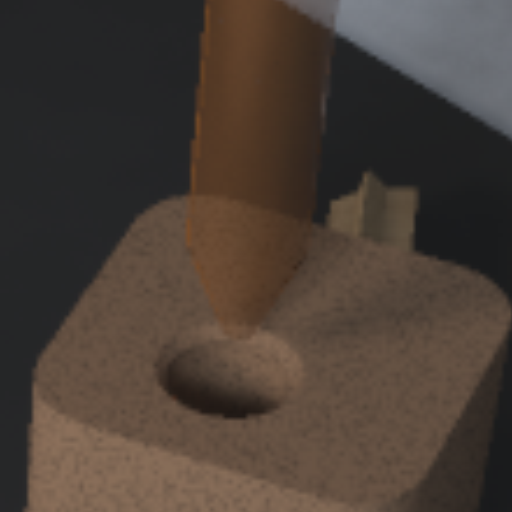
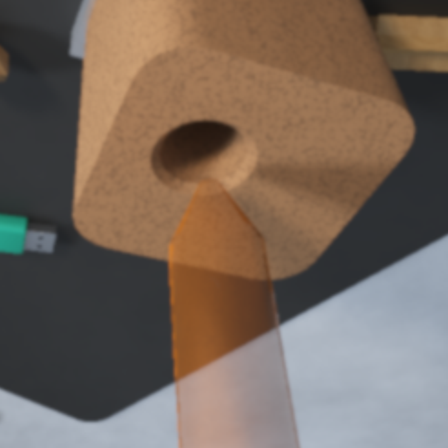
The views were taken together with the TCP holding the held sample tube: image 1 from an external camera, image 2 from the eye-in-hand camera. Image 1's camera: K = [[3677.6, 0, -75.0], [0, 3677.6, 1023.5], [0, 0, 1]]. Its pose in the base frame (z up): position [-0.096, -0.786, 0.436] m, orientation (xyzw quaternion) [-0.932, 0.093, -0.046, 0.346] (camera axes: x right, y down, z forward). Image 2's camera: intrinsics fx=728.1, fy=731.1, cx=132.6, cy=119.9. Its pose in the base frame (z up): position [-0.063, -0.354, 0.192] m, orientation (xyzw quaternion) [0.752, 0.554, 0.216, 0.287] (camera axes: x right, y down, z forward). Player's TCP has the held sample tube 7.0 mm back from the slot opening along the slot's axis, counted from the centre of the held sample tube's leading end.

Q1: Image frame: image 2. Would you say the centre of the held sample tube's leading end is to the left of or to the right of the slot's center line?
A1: Right
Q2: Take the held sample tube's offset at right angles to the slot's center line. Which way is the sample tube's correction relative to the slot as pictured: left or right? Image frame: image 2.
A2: Left
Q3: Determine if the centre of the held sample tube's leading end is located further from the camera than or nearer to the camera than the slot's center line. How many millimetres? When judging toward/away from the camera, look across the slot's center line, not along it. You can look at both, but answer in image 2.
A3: 1 mm further
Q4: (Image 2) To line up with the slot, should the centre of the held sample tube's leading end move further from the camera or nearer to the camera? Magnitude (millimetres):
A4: 1 mm nearer
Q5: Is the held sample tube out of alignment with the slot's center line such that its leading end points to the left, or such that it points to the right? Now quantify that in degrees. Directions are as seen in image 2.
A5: 0 degrees
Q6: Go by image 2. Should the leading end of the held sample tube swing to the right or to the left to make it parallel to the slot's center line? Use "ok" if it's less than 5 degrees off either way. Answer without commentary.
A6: ok
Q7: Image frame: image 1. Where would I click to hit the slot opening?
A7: (229, 369)
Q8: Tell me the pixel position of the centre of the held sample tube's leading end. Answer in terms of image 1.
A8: (238, 330)
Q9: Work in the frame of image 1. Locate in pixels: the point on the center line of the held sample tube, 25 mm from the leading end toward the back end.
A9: (252, 191)
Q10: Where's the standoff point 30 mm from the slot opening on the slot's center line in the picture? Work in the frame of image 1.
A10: (246, 205)
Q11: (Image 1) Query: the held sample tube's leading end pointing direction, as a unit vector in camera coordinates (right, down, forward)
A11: [-0.02, 0.65, 0.76]
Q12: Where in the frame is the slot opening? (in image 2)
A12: (203, 159)
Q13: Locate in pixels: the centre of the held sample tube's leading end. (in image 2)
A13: (209, 186)
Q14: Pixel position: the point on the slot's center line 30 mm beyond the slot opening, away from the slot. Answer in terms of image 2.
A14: (217, 278)
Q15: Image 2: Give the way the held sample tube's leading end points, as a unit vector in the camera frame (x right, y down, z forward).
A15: [0.00, -0.67, 0.74]
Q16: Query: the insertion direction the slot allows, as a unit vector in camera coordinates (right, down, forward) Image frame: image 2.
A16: [-0.01, -0.67, 0.74]
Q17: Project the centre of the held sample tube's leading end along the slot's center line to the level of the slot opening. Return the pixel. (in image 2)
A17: (206, 161)
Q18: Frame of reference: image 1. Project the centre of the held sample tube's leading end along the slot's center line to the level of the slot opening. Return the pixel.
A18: (234, 367)
